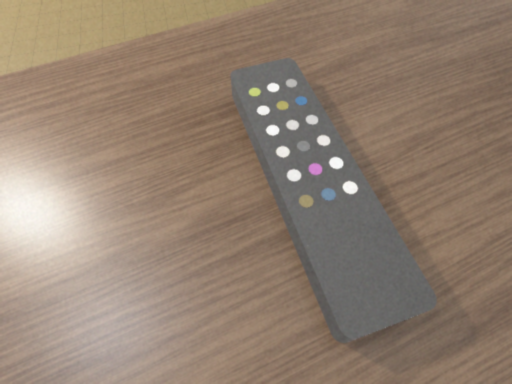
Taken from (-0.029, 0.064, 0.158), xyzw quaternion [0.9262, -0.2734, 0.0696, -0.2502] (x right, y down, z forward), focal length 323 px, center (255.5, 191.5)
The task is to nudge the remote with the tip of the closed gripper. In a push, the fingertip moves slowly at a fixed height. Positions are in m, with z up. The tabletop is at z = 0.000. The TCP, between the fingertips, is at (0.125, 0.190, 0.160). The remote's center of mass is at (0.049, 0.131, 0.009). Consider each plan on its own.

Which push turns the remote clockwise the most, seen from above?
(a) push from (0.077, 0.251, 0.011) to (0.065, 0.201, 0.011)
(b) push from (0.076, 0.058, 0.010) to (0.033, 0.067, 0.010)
(b)

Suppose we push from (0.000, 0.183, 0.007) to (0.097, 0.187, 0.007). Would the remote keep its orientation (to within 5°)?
No

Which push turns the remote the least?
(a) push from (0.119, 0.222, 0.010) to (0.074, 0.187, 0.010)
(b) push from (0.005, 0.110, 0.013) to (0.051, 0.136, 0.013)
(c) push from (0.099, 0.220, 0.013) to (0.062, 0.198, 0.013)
(b)
